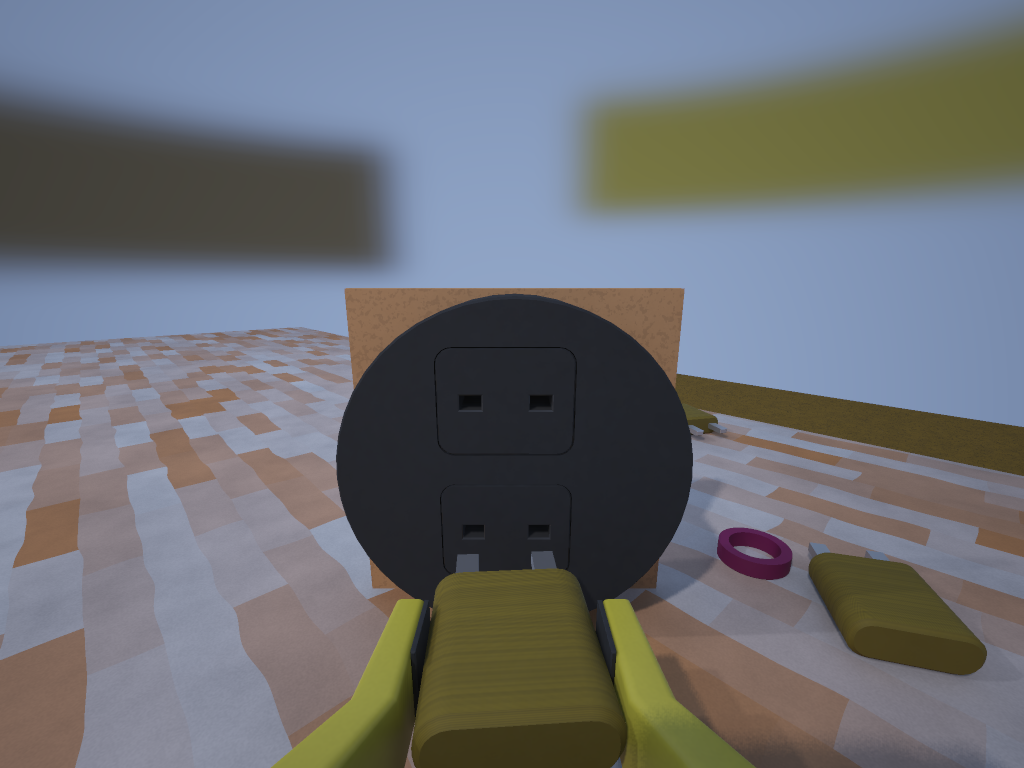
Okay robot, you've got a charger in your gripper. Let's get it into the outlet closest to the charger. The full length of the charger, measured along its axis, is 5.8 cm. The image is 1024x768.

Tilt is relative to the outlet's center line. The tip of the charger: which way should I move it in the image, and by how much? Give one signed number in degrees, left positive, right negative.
-4°
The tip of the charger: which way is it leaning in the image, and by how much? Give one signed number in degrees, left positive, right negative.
4°
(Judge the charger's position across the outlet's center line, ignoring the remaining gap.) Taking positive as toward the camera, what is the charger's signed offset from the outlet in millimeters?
+1 mm
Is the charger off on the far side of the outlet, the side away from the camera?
No
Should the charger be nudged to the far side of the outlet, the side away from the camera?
Yes
